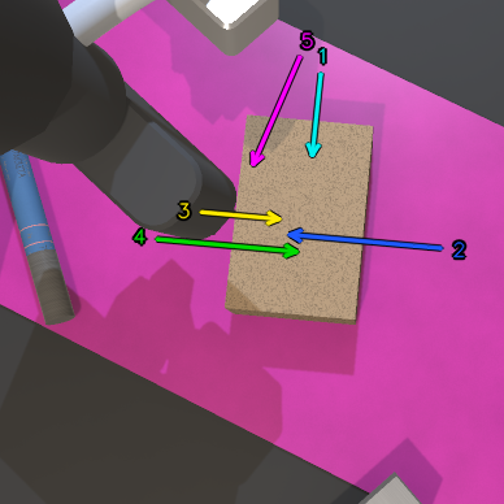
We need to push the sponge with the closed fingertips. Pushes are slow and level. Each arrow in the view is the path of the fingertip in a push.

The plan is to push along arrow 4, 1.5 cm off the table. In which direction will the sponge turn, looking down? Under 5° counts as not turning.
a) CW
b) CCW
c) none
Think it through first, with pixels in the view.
The push goes from (157, 239) to (296, 251).
In the view, it goes mostly right.
The center of mass is at (302, 221).
The push's line passes below the center of mass.
Pushing right, below the center of mass, turns it counterclockwise.
Answer: b
